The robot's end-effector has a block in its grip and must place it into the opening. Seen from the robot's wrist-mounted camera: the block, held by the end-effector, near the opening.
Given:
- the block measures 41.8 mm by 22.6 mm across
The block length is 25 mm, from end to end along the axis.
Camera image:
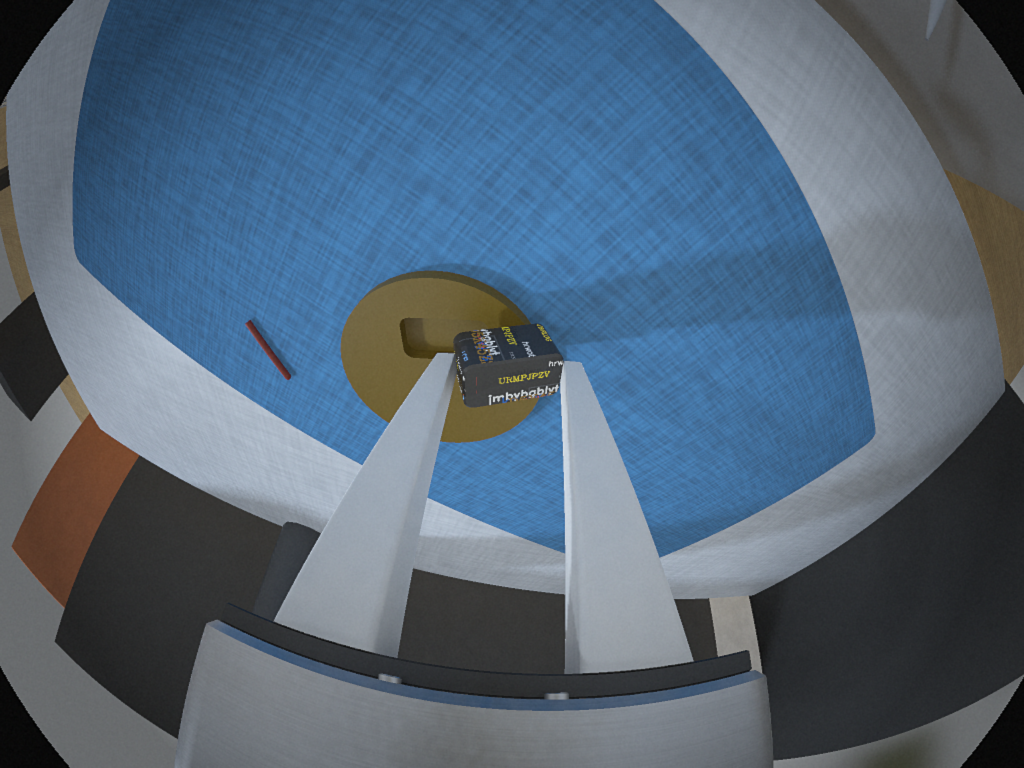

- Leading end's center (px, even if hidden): (499, 347)
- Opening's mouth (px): (443, 340)
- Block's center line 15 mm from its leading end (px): (507, 367)
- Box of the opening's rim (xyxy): [398, 317, 488, 362]
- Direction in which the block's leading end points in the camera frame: [-0.27, -0.64, 0.72]
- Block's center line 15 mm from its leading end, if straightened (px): (496, 368)
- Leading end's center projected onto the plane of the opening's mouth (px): (500, 339)

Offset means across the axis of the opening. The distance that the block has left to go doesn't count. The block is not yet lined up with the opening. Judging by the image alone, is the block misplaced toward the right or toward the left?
Toward the right

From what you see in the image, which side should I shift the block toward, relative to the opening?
The left

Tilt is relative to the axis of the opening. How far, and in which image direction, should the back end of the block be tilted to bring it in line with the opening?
18° to the left

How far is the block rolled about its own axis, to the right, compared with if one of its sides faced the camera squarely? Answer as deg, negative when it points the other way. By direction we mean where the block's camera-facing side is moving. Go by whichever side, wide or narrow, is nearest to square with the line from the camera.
+19

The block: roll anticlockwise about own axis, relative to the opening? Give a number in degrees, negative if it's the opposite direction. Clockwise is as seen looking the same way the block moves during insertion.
0

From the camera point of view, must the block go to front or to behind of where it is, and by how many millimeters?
To behind, 8.7 mm

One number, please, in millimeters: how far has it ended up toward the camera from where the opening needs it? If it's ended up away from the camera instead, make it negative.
+8.7 mm
